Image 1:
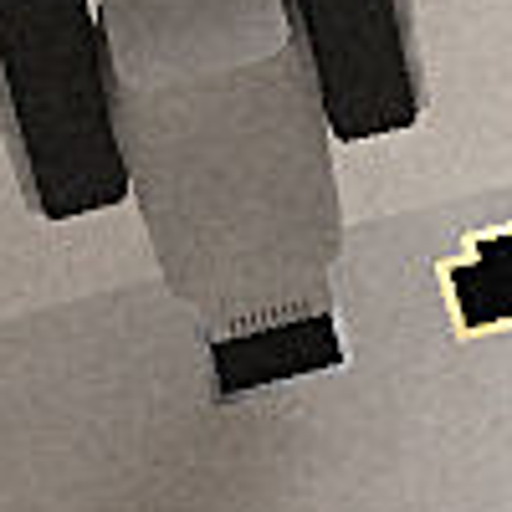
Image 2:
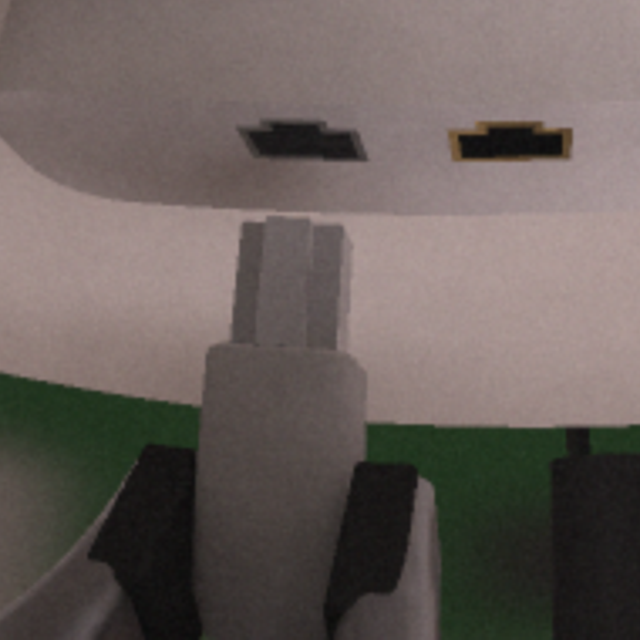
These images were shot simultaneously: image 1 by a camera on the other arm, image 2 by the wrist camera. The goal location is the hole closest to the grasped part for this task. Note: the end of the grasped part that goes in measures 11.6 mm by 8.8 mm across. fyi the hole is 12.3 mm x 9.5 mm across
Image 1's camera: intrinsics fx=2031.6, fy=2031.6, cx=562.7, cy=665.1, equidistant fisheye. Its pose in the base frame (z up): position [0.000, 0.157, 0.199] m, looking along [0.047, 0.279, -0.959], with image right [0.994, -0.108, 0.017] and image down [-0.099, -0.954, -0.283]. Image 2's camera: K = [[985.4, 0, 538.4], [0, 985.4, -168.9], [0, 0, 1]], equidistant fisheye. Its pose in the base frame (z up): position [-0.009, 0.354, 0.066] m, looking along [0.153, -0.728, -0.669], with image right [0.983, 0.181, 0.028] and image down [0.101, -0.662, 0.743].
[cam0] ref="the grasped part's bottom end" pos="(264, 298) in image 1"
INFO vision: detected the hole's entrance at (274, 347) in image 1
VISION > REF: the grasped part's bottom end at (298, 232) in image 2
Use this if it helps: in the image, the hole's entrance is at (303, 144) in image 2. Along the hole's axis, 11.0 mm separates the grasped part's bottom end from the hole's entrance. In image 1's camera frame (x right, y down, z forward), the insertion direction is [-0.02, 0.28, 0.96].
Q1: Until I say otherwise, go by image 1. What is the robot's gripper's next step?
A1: It's lined up and straight, so guide it straight in.
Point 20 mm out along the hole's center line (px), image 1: (249, 251)
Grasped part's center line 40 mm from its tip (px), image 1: (205, 62)
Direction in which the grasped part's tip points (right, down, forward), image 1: [-0.02, 0.28, 0.96]
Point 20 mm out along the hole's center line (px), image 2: (289, 306)
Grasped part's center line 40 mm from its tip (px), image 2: (278, 582)
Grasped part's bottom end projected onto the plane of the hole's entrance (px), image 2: (306, 145)
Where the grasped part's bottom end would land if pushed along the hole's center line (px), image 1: (278, 348)
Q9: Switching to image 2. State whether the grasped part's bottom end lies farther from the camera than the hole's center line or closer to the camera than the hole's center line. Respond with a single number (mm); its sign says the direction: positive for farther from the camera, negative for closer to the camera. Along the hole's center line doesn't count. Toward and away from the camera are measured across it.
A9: +0.1
